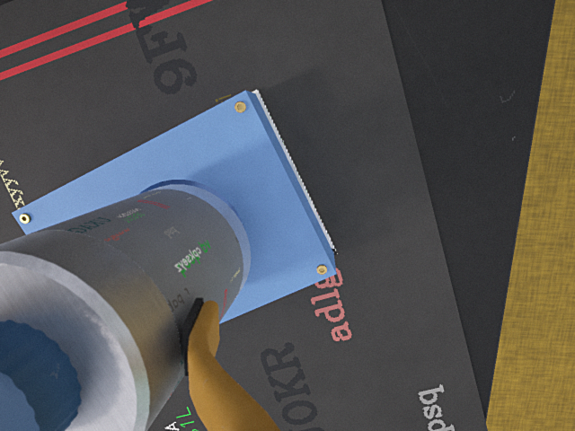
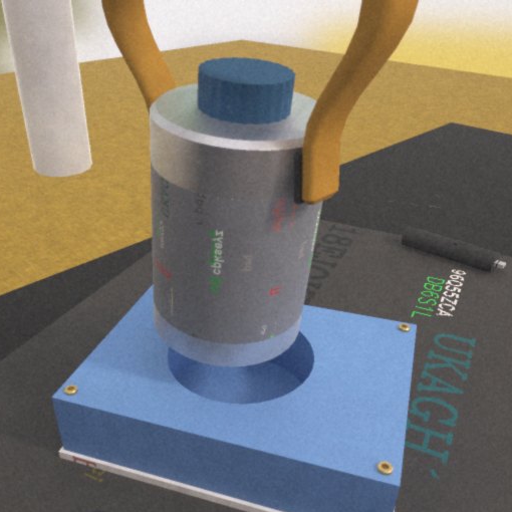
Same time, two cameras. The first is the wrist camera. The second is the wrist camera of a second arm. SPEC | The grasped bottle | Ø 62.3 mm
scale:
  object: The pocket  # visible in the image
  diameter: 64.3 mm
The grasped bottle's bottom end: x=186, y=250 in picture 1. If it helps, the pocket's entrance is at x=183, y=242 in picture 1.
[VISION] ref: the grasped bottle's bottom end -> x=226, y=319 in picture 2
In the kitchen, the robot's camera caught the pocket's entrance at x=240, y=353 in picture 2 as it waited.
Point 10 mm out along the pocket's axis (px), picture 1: x=176, y=249
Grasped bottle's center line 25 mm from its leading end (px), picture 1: x=159, y=271
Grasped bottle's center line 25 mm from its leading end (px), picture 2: x=230, y=271
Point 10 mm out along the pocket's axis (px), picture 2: x=240, y=334
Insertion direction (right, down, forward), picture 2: [0.00, 0.84, 0.54]
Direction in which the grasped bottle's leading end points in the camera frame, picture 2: [-0.07, 0.80, 0.60]
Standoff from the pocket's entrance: 15.5 mm
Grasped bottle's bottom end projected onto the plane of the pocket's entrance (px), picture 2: x=226, y=348
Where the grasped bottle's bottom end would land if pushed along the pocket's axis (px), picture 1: x=196, y=239
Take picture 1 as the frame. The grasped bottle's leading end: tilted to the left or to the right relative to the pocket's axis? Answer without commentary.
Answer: Right
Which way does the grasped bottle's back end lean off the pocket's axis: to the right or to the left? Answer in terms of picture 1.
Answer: Left
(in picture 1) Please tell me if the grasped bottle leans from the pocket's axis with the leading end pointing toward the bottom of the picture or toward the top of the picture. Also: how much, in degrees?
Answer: 0°
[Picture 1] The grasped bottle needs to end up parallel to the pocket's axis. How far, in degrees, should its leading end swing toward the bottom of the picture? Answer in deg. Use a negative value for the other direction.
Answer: 0
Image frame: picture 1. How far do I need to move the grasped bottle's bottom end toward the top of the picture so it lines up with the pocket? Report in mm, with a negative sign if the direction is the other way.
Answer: -1.8
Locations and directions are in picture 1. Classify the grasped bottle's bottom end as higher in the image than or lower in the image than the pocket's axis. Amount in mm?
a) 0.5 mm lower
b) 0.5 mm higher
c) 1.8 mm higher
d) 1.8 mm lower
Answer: c
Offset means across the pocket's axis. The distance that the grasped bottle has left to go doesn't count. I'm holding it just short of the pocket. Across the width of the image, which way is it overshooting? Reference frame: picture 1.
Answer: To the right.
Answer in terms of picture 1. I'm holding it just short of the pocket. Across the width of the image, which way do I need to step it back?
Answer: To the left.
